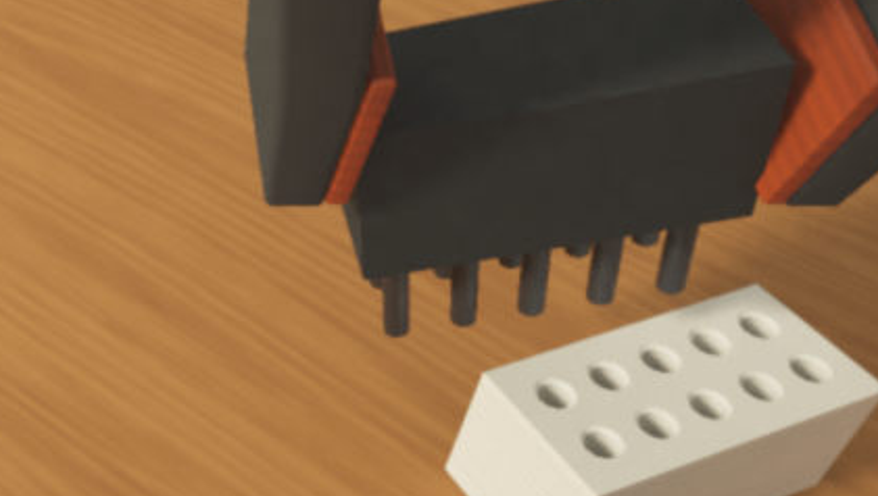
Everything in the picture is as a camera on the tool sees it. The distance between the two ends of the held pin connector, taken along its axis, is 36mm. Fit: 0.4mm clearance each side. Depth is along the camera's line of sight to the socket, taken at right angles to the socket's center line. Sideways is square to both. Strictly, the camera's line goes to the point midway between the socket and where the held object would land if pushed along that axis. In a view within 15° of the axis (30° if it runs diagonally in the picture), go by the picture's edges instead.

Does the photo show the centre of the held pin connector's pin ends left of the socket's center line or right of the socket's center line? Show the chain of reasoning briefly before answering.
Lower end at (520, 282), socket at (684, 381)
Gap along the axis ≈ 6.5 mm
Pushed straight in, it lands at (506, 319)
Its miss has a component of 187.3 px left
Scale that way ≈ 8.88 px/mm
Offset = 187.3 / 8.88 = 21.1 mm
=> Left

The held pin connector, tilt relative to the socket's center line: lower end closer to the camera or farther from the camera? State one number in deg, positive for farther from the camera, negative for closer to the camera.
11

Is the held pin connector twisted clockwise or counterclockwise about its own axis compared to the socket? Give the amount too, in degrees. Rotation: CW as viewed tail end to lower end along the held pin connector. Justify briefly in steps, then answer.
Across its lower end, its midline runs from (377, 306) to (670, 258)
Matched to the socket, that would run from (398, 342) to (640, 224)
So it's rolled about 21° clockwise
=> 21° clockwise

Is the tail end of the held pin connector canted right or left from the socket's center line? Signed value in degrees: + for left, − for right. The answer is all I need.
9

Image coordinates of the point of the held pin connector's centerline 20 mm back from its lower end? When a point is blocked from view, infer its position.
(531, 165)

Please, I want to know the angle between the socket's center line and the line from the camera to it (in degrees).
50

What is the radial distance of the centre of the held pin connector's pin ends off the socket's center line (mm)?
21.2
